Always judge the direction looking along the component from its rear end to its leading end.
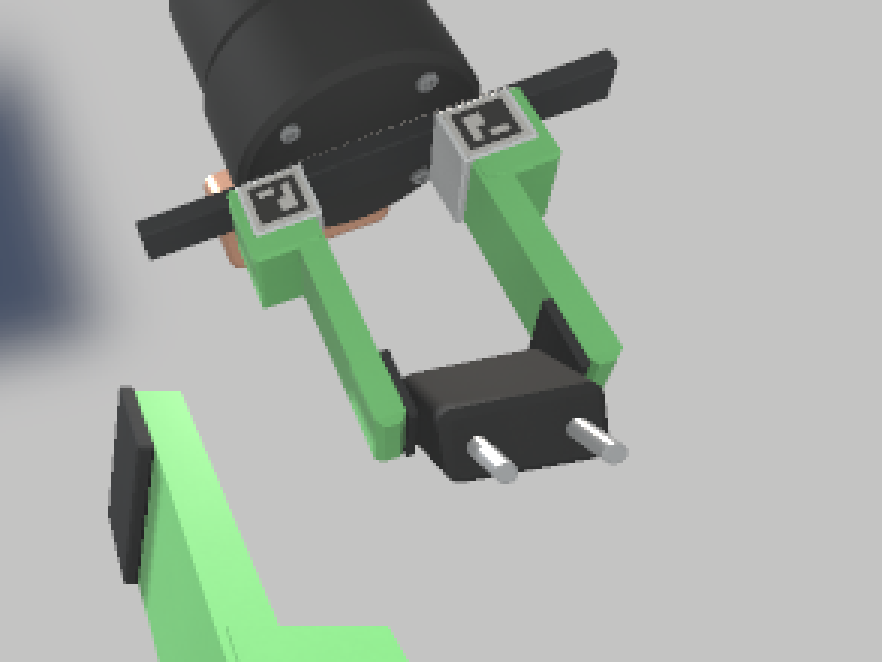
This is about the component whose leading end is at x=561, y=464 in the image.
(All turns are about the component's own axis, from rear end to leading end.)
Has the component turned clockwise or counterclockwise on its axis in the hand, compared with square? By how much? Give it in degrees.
Counterclockwise, 6 degrees
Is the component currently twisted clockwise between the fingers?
No
